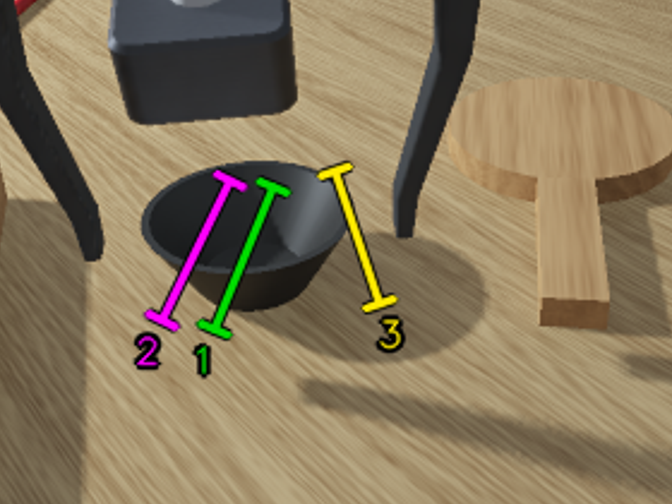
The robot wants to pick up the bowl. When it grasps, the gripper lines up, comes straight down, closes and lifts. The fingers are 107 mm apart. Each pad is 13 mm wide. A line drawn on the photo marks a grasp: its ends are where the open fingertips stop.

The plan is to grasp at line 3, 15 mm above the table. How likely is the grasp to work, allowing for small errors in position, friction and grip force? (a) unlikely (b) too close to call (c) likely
a
